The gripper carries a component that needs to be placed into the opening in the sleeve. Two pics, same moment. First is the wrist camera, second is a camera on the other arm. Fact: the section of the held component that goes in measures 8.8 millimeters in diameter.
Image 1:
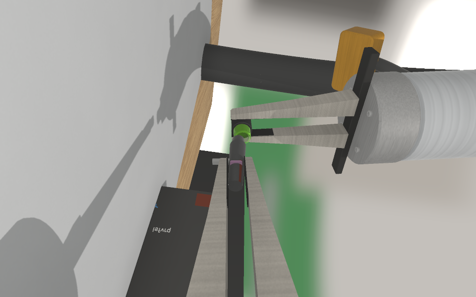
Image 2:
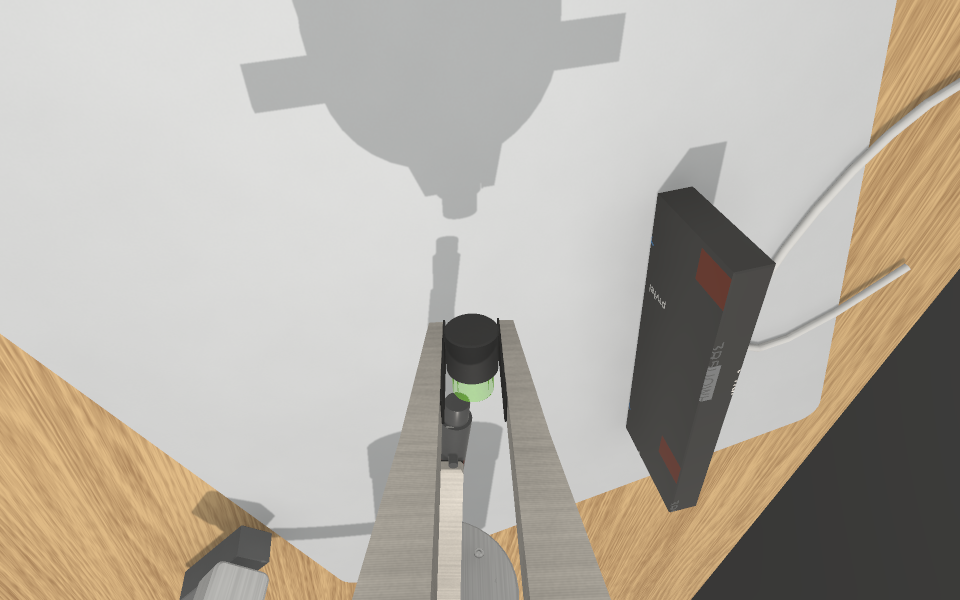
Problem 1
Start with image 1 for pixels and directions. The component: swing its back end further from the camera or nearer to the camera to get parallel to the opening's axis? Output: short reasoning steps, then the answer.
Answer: If it were straight, the component would be seen about 38° from end-on
It's seen about 33° from end-on
Its back end leans 38 - 33 = 5° nearer to the camera, so its leading end points further from the camera
Answer: Further
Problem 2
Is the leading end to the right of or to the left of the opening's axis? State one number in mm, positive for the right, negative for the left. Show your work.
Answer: Leading end at [238, 139], opening at [242, 137]
Gap along the axis ≈ 9.4 mm
Pushed straight in, it lands at [237, 132]
Its miss has a component of 4.2 px to the left
Scale that way ≈ 1.33 px/mm
Offset = 4.2 / 1.33 = 3.2 mm
Answer: -3.2
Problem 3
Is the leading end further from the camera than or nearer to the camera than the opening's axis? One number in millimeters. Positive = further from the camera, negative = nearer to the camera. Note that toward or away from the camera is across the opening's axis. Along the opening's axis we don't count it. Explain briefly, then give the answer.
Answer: Image 1: leading end at [238, 139], opening at [242, 137]
Image 2: leading end at [457, 401], opening at [473, 388]
Let g be the gap along the axis, d the offset away from image 1's camera, and s the offset to the right in image 1
s ≈ -3.2 mm
In image 1 it looks 1.3 mm out along the axis: 0.61 g + 0.79 d + 0.01 s = 1.3
In image 2 it looks -5.5 mm across the axis (right is positive): 1.0 d - 0.03 s = -5.5
Solving: g = 9.4 mm, d = -5.6 mm
Answer: -5.6
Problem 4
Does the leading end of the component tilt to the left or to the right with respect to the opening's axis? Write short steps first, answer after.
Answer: Leading end at [238, 139]
30 mm back along its center line: [236, 165]
If it were straight, that would be at [239, 169]
The difference has a component of 3.1 px to the left
At about 1.6 px/mm, that's 3.1 / 1.6 = 1.9 mm
Its back end leans asin(1.9 / 30) = 4° that way, so its leading end points to the right
Answer: Right
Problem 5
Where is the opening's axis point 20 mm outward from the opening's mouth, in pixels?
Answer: [243, 155]
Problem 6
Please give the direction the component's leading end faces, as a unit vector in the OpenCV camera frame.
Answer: [0.04, -0.57, 0.82]
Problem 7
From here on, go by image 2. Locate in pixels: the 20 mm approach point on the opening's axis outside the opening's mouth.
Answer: [474, 430]
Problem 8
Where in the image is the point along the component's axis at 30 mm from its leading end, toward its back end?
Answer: [452, 454]
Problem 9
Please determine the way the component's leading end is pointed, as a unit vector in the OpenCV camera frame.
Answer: [0.08, -0.77, -0.63]
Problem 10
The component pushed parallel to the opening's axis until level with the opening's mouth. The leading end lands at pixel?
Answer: [456, 381]
